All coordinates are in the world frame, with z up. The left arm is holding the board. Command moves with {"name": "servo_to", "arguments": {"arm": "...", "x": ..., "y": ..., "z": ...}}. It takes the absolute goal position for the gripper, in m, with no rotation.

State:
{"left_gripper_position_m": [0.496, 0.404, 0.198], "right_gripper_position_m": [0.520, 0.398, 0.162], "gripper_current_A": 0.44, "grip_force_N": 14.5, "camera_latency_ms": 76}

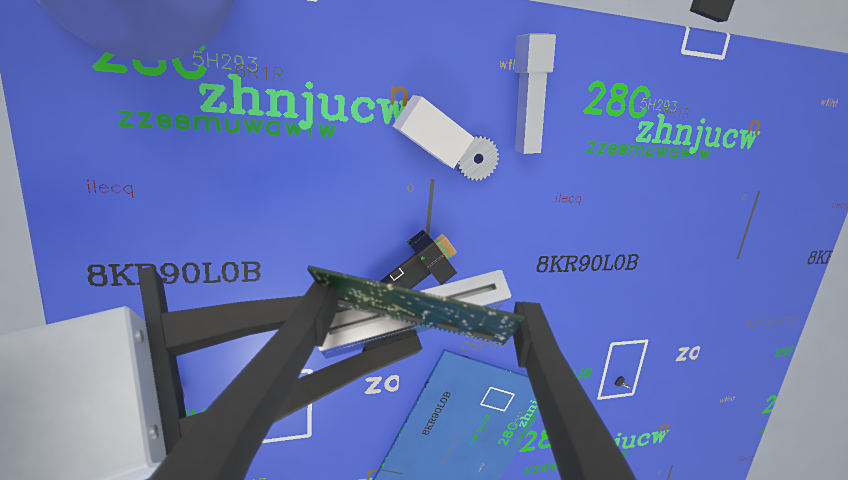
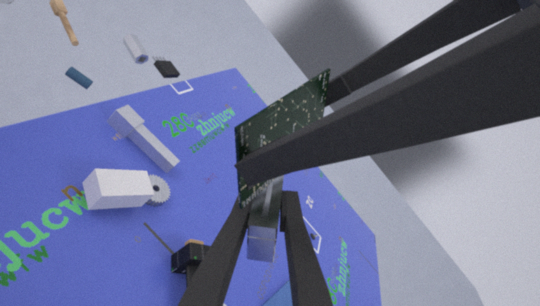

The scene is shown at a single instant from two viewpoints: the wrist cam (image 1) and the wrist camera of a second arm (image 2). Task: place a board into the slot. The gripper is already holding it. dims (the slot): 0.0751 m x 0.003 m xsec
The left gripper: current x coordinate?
0.496
